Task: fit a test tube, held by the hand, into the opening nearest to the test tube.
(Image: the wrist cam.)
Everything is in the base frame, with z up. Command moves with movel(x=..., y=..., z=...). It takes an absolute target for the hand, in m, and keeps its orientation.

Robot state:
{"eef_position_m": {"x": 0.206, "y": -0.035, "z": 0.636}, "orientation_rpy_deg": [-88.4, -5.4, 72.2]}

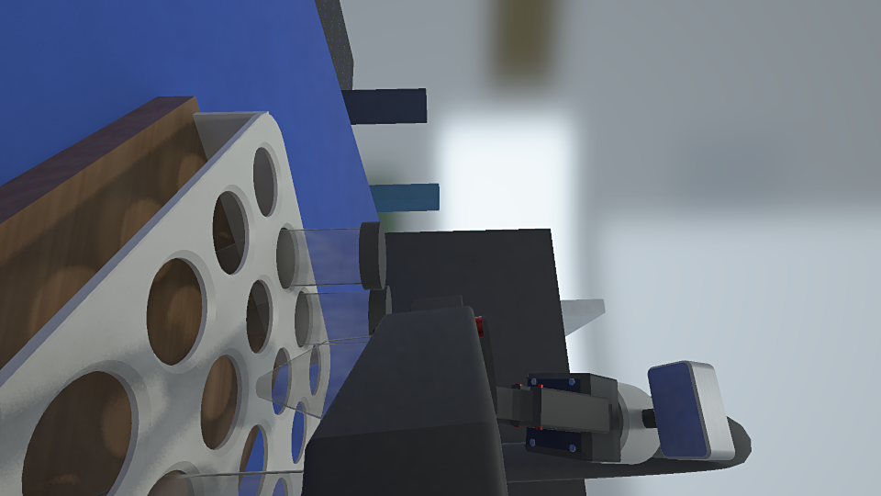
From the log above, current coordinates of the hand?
{"x": 0.206, "y": -0.035, "z": 0.636}

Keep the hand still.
movel(x=0.206, y=-0.035, z=0.636)

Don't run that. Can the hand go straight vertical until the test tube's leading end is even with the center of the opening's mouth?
movel(x=0.206, y=-0.035, z=0.629)
